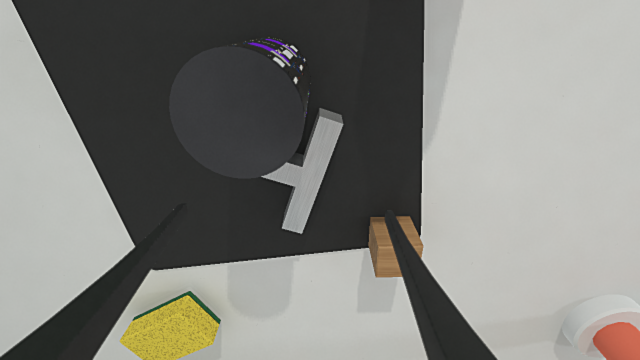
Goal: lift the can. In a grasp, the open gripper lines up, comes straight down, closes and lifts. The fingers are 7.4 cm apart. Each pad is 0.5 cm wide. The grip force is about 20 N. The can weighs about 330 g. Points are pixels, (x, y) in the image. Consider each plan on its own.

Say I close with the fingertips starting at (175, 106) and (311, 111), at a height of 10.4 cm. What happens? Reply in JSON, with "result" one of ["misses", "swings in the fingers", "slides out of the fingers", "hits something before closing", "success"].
{"result": "success"}

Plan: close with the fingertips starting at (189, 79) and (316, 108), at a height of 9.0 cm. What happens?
It's held firmly, and lifts cleanly.

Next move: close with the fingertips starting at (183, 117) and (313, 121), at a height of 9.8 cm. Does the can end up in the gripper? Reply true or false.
true
